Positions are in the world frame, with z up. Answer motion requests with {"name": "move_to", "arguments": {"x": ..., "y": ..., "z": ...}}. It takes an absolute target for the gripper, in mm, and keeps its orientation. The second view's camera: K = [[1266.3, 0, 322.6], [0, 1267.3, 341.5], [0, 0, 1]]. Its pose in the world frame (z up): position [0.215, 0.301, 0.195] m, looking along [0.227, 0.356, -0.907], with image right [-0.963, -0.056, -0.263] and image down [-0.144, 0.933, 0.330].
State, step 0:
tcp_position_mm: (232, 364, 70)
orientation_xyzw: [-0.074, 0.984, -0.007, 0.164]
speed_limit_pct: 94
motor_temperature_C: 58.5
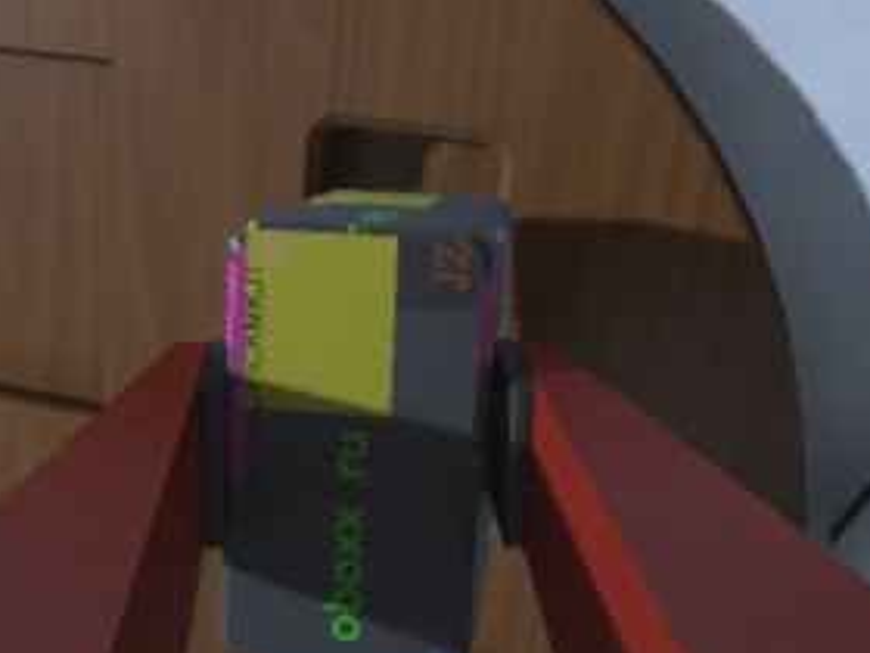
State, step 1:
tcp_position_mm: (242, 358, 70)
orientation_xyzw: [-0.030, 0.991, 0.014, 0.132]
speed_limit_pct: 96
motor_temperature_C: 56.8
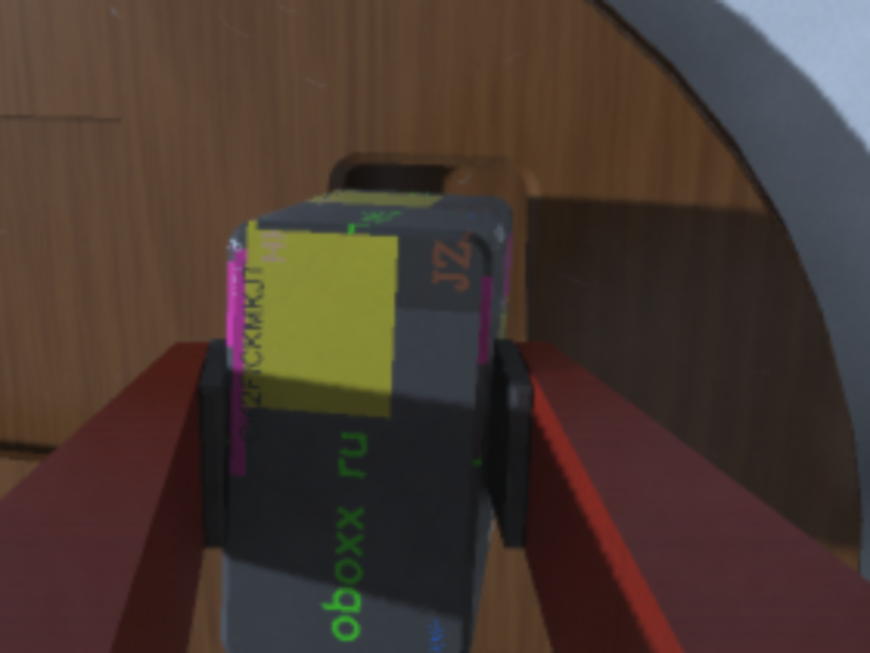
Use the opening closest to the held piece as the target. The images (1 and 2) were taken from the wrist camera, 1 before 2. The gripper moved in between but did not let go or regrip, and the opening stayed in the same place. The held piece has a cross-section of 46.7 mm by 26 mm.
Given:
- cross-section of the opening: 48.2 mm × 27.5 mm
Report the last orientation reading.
[-0.030, 0.991, 0.014, 0.132]

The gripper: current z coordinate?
70

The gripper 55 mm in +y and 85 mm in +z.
{"name": "move_to", "arguments": {"x": 242, "y": 413, "z": 155}}

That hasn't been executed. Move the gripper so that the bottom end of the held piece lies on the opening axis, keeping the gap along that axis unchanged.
{"name": "move_to", "arguments": {"x": 242, "y": 358, "z": 70}}

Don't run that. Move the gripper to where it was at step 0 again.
{"name": "move_to", "arguments": {"x": 232, "y": 364, "z": 70}}
